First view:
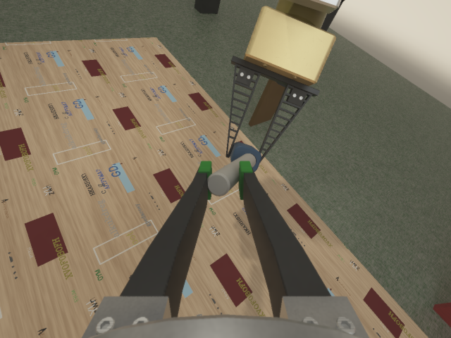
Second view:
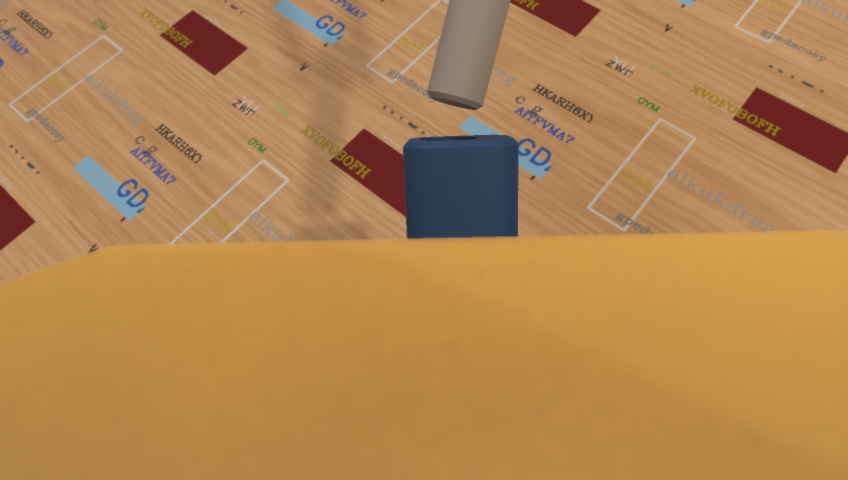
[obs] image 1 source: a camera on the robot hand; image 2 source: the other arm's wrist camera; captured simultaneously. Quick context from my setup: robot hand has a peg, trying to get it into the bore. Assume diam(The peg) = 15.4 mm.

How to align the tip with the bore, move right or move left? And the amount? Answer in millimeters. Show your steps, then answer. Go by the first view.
Tip at (248, 160), bore at (248, 160)
Gap along the axis ≈ 9.3 mm
Pushed straight in, it lands at (247, 159)
Its miss has a component of 1.1 px left
Scale that way ≈ 0.93 px/mm
Offset = 1.1 / 0.93 = 1.2 mm
=> right, 1.2 mm

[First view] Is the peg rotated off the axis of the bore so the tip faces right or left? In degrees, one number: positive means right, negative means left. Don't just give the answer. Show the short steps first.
Tip at (248, 160)
50 mm back along its center line: (236, 170)
If it were straight, that would be at (254, 170)
The difference has a component of 18.0 px left
At about 1.22 px/mm, that's 18.0 / 1.22 = 14.8 mm
Its back end leans asin(14.8 / 50) = 17° that way, so its tip points right
=> 17
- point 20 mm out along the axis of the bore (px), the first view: (250, 164)
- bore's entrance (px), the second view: (448, 138)
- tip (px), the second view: (453, 103)
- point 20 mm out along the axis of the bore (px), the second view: (446, 62)
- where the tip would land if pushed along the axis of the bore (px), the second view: (454, 138)

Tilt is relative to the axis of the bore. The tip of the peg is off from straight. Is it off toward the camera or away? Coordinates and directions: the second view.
toward

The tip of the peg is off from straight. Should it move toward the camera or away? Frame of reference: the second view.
away

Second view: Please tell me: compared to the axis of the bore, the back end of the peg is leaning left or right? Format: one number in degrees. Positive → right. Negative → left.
16

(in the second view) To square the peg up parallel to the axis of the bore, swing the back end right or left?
left
